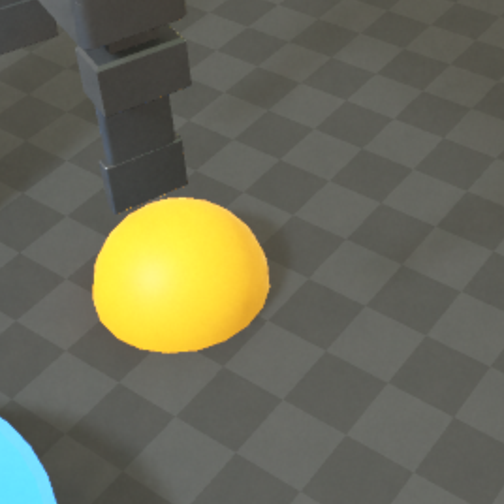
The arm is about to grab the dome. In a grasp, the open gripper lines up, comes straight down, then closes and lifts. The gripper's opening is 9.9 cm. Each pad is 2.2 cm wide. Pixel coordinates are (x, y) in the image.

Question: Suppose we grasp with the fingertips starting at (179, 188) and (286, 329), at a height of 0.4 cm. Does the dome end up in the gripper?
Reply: Yes
